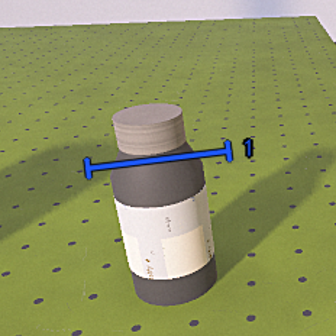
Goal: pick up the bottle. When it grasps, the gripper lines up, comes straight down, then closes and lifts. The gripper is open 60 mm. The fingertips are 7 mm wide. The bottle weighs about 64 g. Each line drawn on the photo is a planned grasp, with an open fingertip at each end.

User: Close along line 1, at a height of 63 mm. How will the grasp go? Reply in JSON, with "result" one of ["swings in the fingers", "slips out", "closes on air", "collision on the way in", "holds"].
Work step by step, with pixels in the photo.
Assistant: Open fingertips: (87, 168) and (228, 151)
Way in: clear.
The fingers overlap it by 22 mm from their tips.
Width at the pads: 34 mm
Once gripped, the pads press on it about 30° from head-on.
Weight: about 64 g
Center of mass: (164, 211), 3 mm horizontally from the middle of where it's gripped
The pads can hold that.
Answer: {"result": "holds"}
